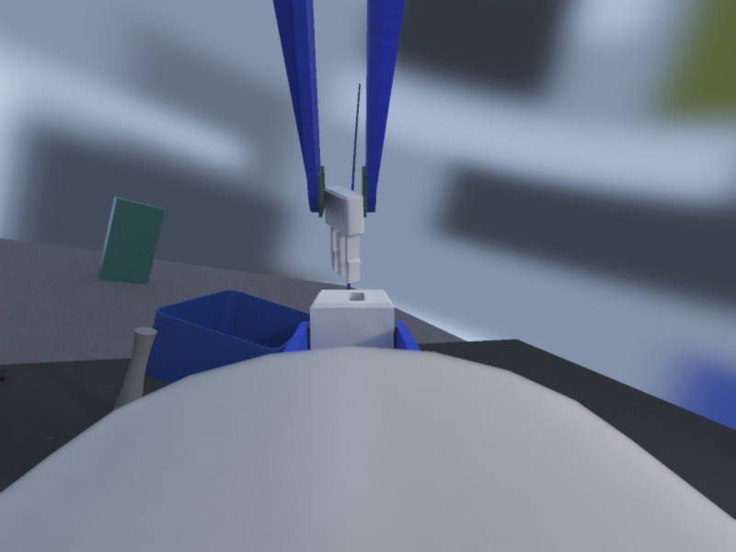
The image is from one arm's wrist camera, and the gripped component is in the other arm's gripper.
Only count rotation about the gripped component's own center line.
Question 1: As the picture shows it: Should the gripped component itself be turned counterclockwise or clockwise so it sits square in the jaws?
clockwise
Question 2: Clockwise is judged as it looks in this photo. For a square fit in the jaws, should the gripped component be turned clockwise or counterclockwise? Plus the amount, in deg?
27.0 deg clockwise
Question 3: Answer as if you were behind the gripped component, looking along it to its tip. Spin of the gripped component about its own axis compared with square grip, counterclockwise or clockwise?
counterclockwise
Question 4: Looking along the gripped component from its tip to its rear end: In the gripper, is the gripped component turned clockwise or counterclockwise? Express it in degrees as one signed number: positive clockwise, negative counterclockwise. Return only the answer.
27.0
